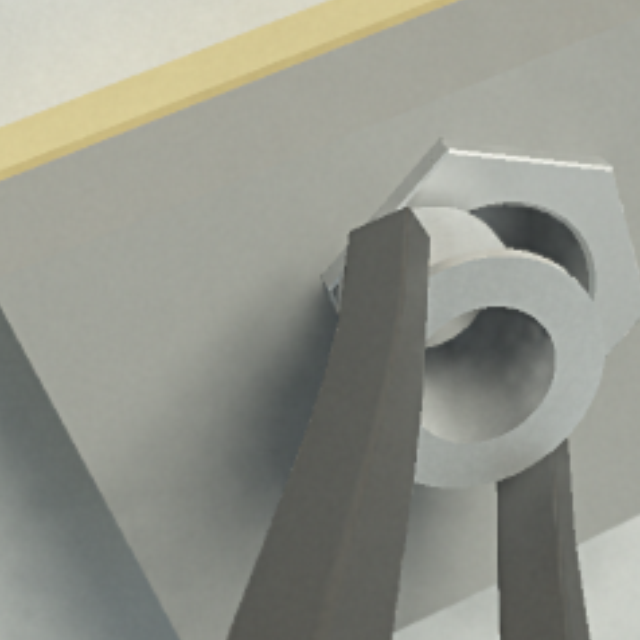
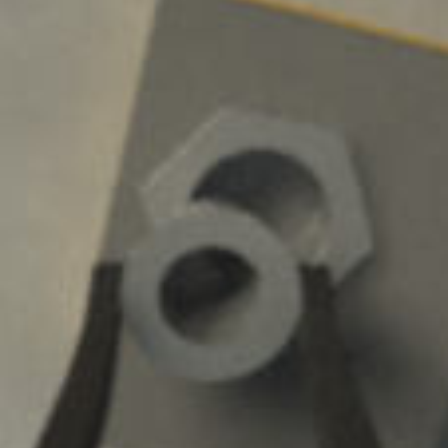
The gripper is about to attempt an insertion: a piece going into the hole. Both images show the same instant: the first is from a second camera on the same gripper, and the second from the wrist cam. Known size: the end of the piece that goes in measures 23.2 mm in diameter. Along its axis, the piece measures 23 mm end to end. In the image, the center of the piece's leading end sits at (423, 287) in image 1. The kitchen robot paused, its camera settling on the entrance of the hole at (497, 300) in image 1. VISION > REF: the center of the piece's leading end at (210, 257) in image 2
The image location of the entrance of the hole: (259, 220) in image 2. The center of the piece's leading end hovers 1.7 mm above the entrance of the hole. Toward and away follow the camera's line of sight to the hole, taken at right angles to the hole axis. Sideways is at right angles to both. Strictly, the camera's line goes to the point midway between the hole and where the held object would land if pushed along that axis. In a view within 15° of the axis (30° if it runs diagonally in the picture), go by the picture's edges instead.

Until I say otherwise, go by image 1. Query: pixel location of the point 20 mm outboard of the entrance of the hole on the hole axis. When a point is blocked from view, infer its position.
(552, 372)
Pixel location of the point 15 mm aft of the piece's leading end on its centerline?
(460, 342)
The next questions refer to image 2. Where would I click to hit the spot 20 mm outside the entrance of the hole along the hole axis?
(264, 249)
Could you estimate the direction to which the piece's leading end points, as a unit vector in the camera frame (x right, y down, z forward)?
[-0.05, -0.26, 0.96]
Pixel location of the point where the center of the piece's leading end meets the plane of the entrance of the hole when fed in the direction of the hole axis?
(210, 254)
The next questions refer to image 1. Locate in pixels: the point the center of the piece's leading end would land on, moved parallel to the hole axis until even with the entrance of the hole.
(419, 281)
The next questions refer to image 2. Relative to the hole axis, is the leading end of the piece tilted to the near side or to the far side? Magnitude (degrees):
near side, 0.3°
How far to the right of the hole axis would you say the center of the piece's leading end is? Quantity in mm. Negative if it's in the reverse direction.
-10.0
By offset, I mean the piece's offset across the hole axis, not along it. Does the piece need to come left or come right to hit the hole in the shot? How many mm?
Right, 10.0 mm
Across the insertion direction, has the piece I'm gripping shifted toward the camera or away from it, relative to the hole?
It has shifted away from the camera.
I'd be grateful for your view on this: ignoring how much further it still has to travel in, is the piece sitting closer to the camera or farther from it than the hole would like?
farther
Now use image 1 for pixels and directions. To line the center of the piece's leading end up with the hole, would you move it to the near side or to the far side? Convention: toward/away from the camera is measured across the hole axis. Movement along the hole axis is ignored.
far side
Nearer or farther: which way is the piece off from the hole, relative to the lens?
Nearer
